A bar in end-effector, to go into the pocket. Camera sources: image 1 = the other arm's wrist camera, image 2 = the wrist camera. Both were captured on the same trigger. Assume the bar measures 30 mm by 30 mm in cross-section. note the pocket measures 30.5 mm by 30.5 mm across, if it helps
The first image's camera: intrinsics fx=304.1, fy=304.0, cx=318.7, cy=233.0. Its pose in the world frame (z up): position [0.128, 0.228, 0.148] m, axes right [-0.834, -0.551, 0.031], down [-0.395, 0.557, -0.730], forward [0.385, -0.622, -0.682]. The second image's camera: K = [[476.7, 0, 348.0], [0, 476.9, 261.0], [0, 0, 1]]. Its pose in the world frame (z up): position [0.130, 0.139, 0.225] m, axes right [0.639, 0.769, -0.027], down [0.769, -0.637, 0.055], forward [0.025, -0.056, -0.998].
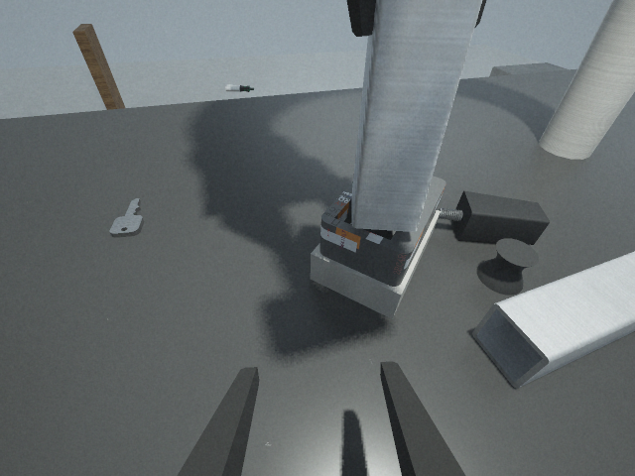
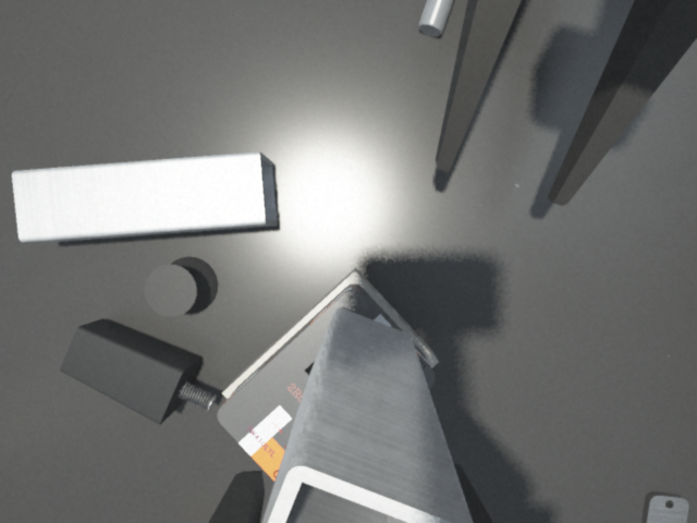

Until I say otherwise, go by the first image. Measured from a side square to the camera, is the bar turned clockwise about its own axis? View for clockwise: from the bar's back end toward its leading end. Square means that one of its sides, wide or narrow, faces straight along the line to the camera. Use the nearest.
No

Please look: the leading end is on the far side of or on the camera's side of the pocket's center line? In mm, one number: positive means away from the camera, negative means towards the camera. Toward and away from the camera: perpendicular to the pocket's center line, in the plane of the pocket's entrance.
-6

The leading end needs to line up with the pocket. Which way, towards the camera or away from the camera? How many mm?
Away, 6 mm

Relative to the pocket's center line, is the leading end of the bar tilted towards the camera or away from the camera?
Towards

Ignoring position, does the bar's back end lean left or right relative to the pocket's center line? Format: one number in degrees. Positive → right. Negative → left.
-1.7

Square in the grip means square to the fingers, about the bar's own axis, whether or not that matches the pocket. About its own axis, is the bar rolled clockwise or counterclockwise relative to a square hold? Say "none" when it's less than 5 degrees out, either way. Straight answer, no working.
Clockwise

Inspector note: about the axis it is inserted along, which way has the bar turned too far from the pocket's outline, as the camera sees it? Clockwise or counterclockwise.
counterclockwise

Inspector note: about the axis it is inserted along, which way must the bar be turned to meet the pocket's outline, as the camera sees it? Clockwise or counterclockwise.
clockwise
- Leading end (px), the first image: (382, 211)
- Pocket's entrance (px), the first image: (373, 212)
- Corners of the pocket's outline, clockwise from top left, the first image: (359, 189), (410, 206), (390, 240), (334, 218)
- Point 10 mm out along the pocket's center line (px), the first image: (376, 196)
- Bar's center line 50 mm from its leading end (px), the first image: (401, 106)
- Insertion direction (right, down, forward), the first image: [-0.03, 0.73, 0.68]
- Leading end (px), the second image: (360, 358)
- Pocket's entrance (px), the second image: (360, 373)
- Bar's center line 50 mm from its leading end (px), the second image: (357, 420)
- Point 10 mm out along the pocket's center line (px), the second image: (360, 381)
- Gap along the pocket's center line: 6 mm
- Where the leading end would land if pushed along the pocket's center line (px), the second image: (360, 353)
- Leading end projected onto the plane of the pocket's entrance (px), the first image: (379, 221)

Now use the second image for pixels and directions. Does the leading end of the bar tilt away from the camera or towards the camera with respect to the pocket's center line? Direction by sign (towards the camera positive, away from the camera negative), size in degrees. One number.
4.1

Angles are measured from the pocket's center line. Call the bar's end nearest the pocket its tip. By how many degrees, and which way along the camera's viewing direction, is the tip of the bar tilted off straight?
4.1° toward the camera

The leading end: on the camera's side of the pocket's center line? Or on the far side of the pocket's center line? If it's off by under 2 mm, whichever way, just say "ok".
Camera's side
